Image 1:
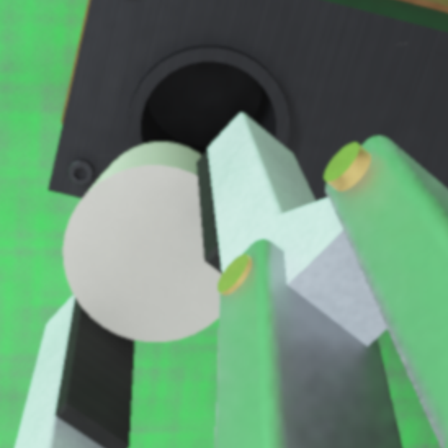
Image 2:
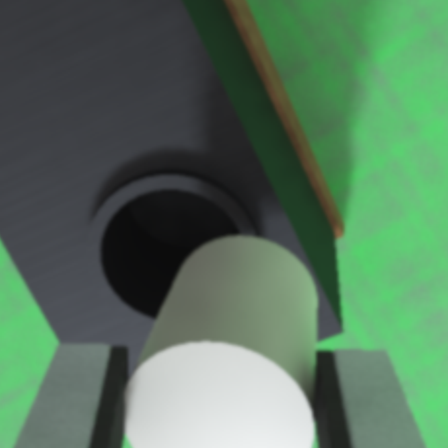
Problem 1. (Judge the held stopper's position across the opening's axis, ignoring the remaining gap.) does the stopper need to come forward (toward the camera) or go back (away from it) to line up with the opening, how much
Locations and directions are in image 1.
forward, 9.8 mm

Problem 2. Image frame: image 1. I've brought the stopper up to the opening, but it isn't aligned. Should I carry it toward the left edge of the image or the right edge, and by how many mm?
The right edge, 8.9 mm

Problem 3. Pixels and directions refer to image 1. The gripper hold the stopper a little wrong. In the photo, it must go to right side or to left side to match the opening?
Right side

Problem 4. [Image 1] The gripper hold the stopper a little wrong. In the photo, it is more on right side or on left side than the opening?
Left side

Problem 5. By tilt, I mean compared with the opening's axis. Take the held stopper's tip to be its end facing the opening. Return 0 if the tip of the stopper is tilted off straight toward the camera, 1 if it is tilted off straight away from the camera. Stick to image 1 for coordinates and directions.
1

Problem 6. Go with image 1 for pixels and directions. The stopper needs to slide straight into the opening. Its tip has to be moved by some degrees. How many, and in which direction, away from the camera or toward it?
7 degrees, toward the camera.

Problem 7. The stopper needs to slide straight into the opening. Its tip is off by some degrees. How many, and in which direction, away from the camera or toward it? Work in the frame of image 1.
7 degrees, away from the camera.
